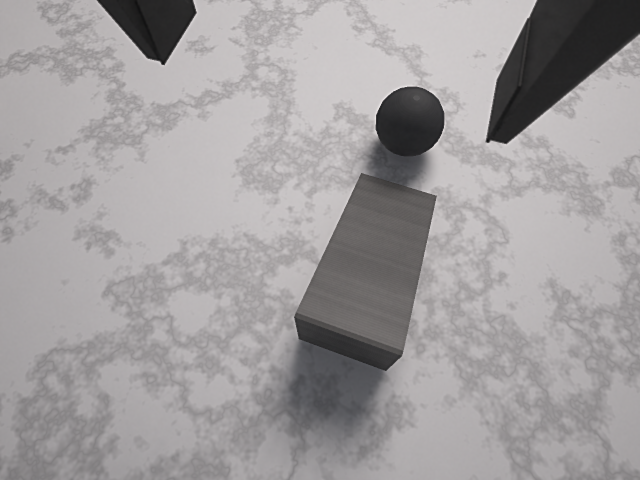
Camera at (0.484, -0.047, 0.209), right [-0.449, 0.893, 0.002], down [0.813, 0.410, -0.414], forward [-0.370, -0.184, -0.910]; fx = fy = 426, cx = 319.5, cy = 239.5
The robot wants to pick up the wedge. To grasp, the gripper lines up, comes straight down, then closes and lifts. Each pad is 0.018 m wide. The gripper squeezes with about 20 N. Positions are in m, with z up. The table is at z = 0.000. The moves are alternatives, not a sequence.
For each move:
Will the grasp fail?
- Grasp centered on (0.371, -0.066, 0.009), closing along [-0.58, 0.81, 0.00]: Yes.
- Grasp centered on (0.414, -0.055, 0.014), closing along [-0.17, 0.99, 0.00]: No.
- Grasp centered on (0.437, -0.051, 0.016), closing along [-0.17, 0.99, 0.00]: No.
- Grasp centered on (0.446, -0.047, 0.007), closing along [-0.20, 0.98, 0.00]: No.
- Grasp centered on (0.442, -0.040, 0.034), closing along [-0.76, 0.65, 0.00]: Yes.
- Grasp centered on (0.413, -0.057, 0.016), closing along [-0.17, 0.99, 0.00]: No.
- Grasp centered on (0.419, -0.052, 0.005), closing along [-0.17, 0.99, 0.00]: No.
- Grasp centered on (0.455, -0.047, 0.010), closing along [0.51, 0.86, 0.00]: Yes.
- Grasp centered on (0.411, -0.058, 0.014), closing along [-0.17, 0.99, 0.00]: No.
